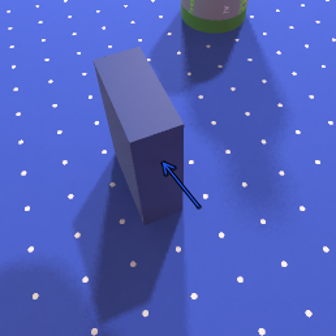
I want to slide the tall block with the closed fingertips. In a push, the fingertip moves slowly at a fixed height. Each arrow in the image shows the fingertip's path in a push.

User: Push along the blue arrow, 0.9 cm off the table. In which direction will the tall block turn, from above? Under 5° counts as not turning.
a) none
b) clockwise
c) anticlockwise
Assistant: a
